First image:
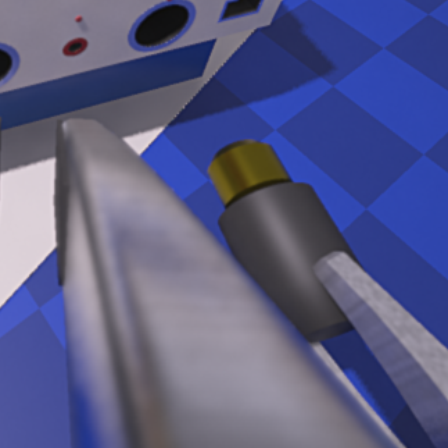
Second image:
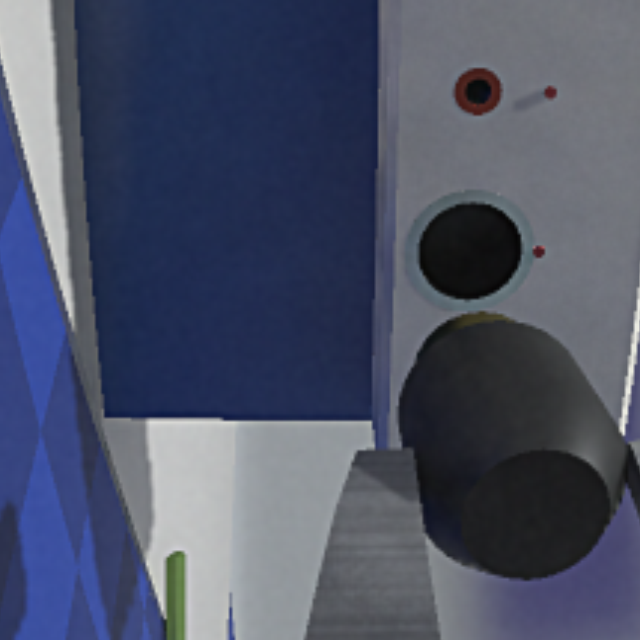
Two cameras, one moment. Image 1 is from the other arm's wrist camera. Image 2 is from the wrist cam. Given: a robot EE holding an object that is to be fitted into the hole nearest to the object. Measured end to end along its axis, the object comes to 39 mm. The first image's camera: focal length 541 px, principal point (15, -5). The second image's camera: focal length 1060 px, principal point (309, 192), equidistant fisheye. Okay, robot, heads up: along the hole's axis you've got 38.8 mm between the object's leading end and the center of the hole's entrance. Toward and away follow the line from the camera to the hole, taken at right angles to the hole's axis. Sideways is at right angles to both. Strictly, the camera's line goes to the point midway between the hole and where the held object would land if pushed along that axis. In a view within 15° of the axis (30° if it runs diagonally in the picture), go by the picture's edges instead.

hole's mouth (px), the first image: (161, 26)
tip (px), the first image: (235, 152)
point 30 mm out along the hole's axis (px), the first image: (219, 111)
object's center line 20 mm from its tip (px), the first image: (279, 233)
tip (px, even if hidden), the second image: (474, 365)
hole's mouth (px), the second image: (470, 252)
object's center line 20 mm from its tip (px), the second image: (502, 432)
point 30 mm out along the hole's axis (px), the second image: (501, 333)
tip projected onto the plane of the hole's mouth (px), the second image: (439, 253)
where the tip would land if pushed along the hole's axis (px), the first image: (159, 37)
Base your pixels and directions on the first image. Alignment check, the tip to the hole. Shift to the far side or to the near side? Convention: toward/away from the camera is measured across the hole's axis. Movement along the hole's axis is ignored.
near side
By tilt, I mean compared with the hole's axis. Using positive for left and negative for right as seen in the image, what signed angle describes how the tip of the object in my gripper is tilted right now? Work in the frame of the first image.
-5.1°
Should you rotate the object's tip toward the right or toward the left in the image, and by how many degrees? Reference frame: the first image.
Toward the left, 5.1°
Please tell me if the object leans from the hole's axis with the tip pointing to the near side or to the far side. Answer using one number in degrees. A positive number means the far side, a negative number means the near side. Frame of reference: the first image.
3.3
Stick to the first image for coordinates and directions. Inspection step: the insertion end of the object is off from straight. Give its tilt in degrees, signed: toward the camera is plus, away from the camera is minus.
-3.3°
